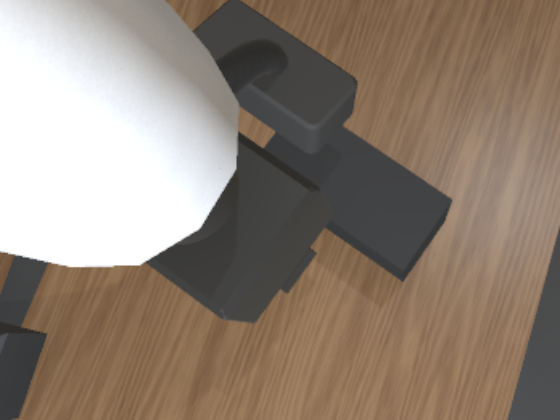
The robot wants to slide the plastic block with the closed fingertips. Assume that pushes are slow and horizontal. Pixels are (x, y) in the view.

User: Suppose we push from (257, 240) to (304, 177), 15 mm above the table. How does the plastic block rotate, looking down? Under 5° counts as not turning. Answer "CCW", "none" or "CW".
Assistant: CW
